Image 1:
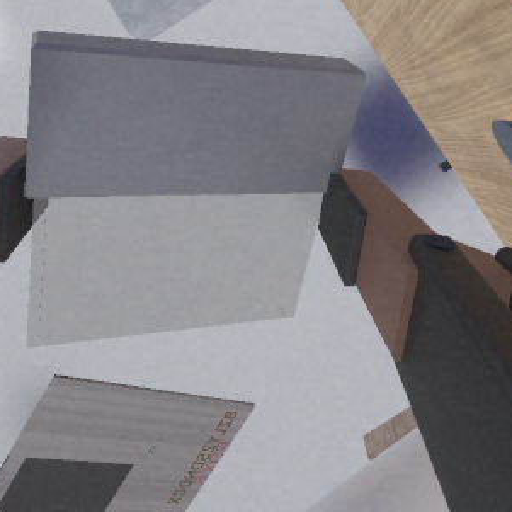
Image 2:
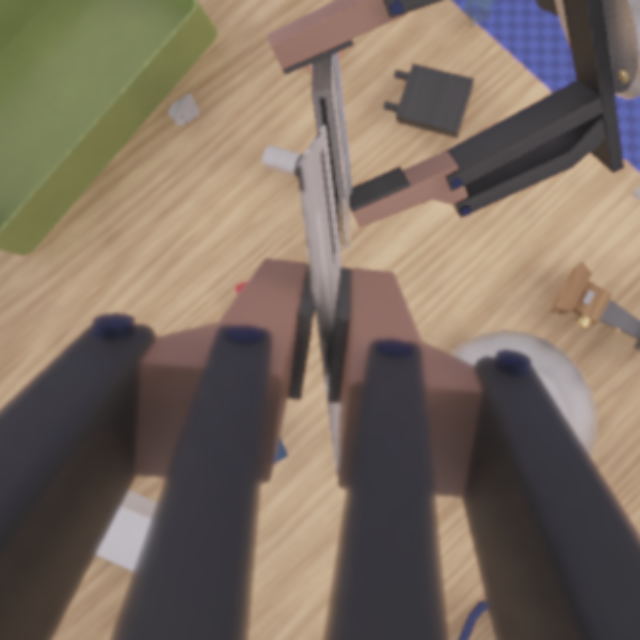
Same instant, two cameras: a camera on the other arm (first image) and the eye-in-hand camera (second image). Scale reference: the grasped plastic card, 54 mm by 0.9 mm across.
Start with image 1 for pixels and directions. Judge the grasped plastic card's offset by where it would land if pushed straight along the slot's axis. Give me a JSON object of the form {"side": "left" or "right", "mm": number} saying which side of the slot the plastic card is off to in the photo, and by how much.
{"side": "right", "mm": 1.5}
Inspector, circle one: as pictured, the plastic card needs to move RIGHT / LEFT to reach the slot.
Left
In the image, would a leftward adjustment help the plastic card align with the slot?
Yes
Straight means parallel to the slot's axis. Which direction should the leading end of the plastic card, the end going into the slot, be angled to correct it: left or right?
left
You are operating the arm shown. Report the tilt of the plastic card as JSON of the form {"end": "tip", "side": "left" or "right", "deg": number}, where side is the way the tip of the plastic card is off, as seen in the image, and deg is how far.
{"end": "tip", "side": "right", "deg": 20}
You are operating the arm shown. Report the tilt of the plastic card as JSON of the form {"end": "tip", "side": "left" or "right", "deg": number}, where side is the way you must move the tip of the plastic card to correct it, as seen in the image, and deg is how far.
{"end": "tip", "side": "left", "deg": 20}
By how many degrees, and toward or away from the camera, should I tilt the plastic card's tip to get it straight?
7 degrees, toward the camera.
